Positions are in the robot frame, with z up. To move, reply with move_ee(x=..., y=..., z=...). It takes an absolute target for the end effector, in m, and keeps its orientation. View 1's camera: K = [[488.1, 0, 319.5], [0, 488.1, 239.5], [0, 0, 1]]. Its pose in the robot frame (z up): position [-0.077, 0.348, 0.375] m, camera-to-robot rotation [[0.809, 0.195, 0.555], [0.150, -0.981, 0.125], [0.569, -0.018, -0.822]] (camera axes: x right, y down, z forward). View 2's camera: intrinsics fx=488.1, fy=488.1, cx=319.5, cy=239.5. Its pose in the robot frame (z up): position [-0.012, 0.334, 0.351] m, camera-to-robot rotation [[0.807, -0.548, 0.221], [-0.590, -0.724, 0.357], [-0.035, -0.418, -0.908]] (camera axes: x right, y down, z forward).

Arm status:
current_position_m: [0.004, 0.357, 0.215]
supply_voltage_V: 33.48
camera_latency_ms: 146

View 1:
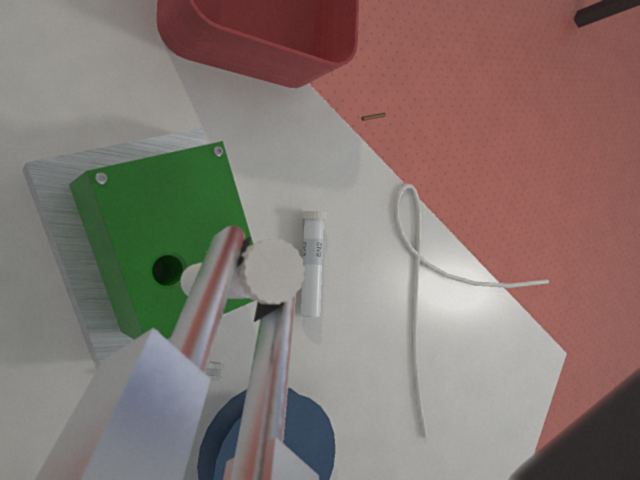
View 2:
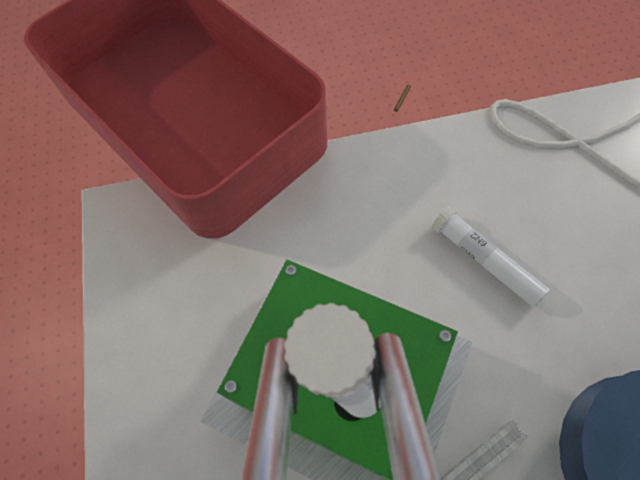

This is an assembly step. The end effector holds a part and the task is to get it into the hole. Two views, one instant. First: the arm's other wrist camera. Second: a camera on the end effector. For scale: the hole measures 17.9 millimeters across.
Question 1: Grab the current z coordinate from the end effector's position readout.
0.215 m
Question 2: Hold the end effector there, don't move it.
move_ee(x=0.004, y=0.357, z=0.215)
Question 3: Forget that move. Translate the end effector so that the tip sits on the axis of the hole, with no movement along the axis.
move_ee(x=0.003, y=0.361, z=0.215)
